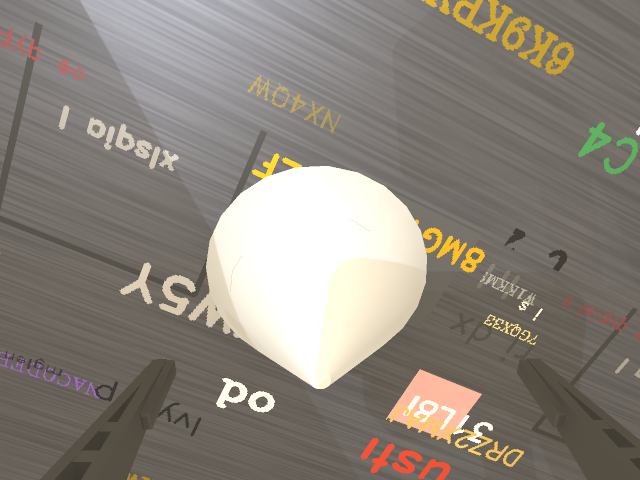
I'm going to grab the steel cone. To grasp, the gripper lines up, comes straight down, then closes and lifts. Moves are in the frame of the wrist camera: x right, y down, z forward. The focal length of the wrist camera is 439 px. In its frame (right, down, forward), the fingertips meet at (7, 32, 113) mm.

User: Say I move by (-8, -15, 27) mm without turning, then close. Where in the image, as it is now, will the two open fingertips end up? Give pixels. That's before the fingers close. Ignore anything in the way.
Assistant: (178, 292) and (453, 293)

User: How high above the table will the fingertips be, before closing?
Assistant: 11 mm

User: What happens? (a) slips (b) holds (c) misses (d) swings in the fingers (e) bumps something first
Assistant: a
